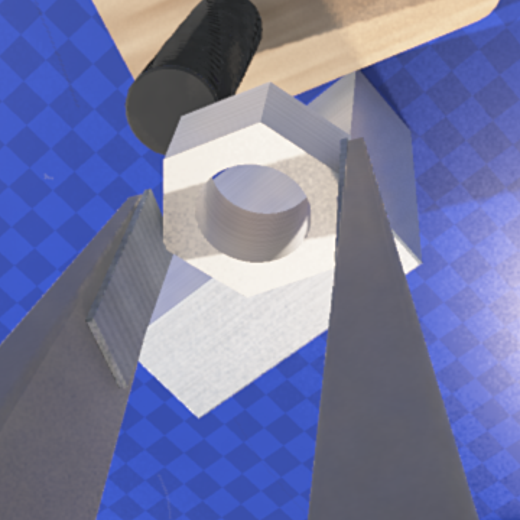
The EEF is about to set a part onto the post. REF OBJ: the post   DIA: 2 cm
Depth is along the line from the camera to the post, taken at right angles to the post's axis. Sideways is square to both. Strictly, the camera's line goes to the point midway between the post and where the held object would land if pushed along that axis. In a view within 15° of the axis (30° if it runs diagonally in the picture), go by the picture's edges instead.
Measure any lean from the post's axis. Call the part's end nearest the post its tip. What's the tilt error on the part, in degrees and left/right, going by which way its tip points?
3° left

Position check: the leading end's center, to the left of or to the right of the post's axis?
Right

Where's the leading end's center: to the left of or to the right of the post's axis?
Right

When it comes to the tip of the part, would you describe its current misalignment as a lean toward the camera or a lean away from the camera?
Toward

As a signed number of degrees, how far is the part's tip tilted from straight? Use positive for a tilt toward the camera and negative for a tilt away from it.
+7°
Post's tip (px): (172, 113)
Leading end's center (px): (263, 168)
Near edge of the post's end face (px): (189, 73)
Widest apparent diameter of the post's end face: 92 px
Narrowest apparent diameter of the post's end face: 83 px
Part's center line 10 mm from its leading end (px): (257, 194)
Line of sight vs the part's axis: 30°
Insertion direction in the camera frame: [0.04, -0.41, 0.91]
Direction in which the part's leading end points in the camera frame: [0.04, -0.52, 0.85]
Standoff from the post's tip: 0.009 m
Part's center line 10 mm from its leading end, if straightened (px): (257, 188)
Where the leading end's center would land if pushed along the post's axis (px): (268, 151)
